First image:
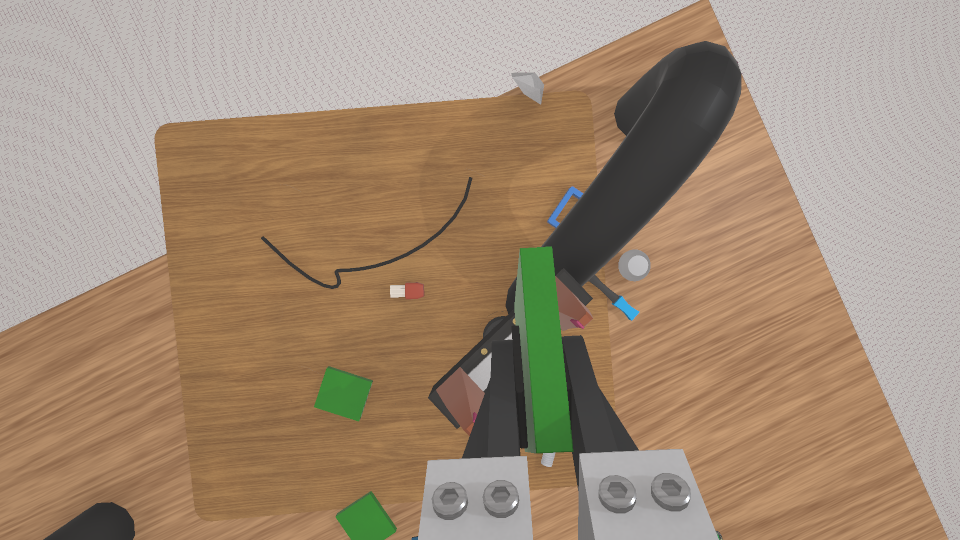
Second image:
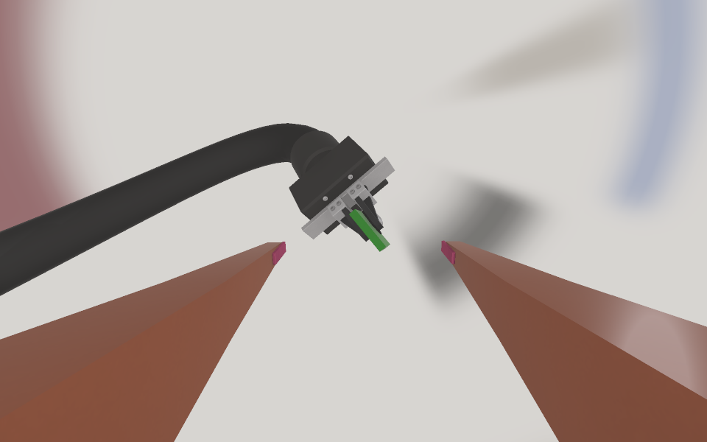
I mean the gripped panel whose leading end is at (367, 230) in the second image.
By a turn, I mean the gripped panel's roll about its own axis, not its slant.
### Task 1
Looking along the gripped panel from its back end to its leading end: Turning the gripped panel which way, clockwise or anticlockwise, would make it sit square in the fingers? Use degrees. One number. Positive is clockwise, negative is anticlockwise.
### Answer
0.0
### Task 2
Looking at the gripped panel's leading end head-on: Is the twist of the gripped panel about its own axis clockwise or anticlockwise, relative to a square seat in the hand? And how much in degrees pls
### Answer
0.0 deg
